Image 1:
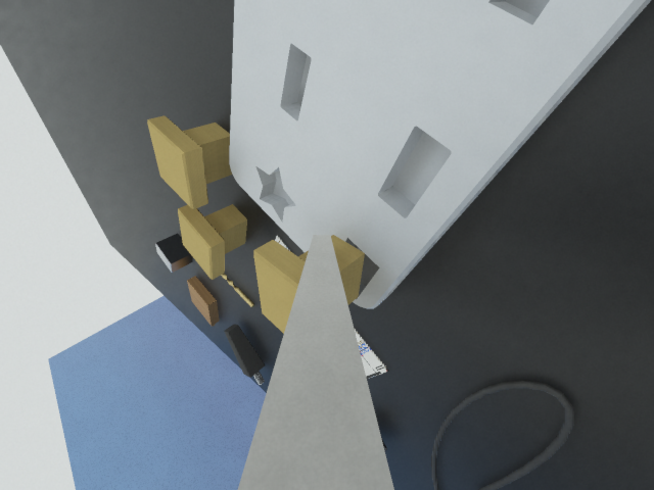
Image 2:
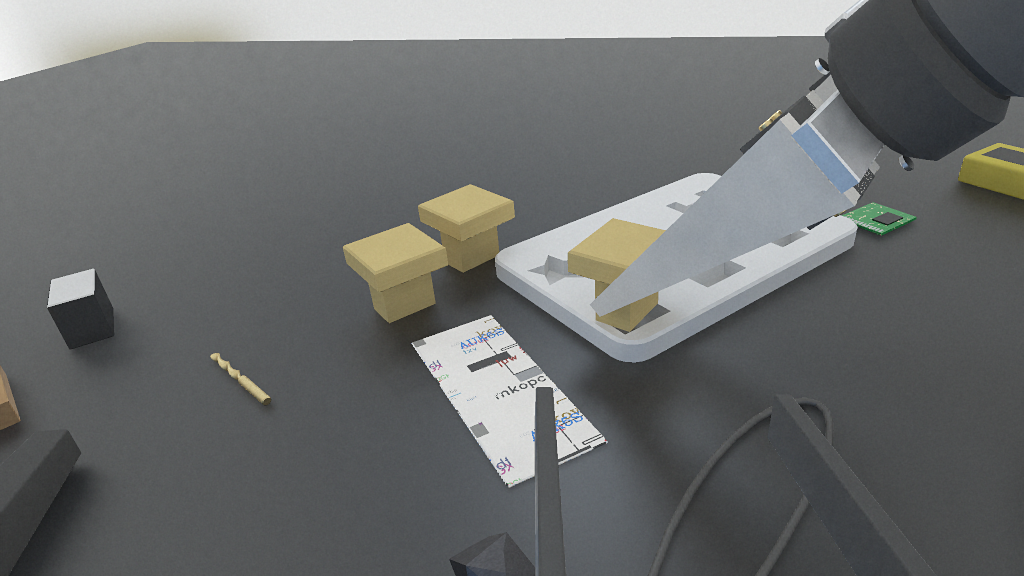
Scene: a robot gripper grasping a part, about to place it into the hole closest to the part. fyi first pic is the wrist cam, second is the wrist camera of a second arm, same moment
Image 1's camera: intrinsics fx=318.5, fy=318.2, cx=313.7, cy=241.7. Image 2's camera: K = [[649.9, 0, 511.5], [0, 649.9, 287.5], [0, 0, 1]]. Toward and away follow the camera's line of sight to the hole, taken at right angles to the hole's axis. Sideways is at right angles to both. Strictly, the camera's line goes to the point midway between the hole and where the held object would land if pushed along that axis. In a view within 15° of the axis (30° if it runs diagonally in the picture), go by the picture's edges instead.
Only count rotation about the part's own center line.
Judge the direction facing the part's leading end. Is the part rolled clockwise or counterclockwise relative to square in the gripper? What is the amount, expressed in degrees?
0.9° counterclockwise
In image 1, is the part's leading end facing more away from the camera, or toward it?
Away
